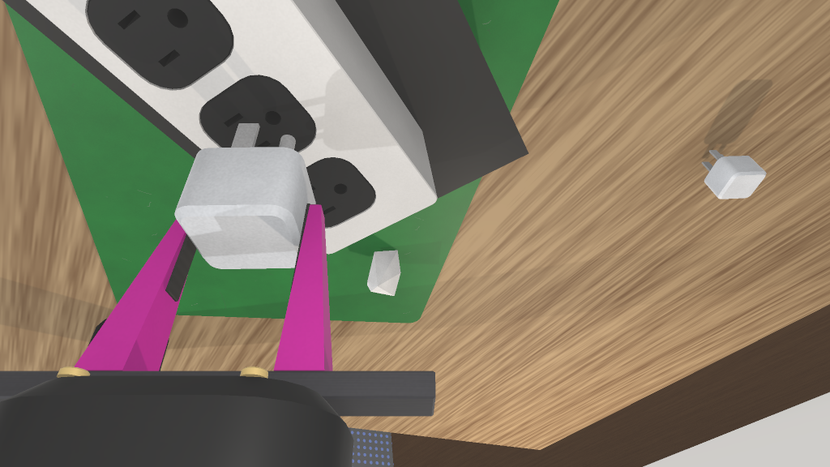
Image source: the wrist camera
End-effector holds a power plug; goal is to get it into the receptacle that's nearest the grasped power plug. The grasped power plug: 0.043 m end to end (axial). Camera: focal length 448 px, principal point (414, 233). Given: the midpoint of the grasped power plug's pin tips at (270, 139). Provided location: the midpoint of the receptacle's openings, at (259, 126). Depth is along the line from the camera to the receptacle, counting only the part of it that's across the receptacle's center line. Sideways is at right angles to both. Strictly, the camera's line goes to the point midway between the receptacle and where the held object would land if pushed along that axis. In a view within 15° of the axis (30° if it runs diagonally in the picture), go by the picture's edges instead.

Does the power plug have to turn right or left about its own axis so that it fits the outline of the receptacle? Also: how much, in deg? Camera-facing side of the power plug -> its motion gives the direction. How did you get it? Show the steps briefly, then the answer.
Across its tip, its midline runs from (246, 139) to (295, 138)
Matched to the receptacle, that would run from (252, 148) to (289, 129)
So it's rolled about 29° right
Answer: left, 29°
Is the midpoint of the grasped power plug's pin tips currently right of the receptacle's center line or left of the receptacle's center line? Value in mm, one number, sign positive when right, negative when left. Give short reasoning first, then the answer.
Tip at (270, 139), receptacle at (259, 126)
Gap along the axis ≈ 4.2 mm
Pushed straight in, it lands at (272, 132)
Its miss has a component of 13.6 px right
Scale that way ≈ 3.18 px/mm
Offset = 13.6 / 3.18 = 4.3 mm
Answer: 4.3
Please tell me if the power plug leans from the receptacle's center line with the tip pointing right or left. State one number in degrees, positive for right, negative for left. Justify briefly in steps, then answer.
Tip at (270, 139)
30 mm back along its center line: (253, 209)
If it were straight, that would be at (259, 199)
The difference has a component of 4.2 px left
At about 3.67 px/mm, that's 4.2 / 3.67 = 1.1 mm
Its back end leans asin(1.1 / 30) = 2° that way, so its tip points right
Answer: 2
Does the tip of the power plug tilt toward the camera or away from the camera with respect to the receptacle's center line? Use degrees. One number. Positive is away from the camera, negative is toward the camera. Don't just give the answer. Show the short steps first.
If it were straight, the power plug would be seen about 35° from end-on
It's seen about 44° from end-on
Its back end leans 44 - 35 = 9° away from the camera, so its tip points toward the camera
Answer: -9
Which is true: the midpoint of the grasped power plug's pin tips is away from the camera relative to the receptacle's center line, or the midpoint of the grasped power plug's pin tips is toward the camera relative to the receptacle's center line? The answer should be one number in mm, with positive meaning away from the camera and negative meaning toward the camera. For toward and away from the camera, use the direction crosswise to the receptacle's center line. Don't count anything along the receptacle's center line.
0.9
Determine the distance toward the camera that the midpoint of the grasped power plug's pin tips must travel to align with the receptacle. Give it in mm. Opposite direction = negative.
0.9
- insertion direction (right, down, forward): [-0.12, -0.72, 0.69]
